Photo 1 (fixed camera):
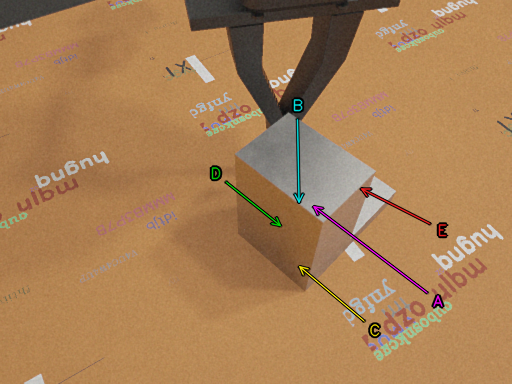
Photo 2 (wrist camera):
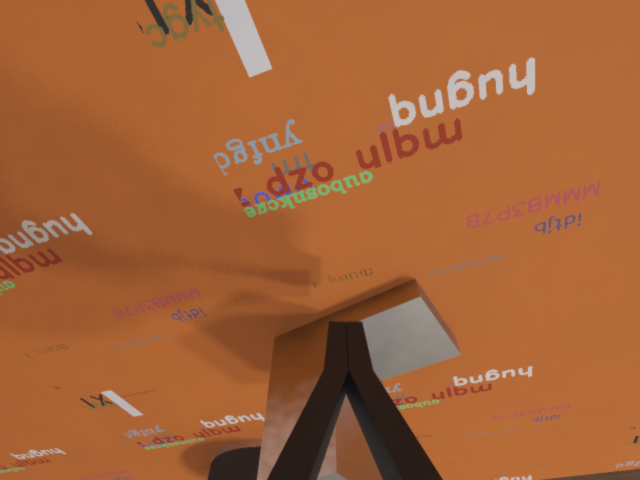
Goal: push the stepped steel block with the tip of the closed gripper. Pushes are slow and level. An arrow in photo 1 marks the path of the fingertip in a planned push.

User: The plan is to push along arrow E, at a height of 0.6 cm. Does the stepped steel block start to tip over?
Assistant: No.
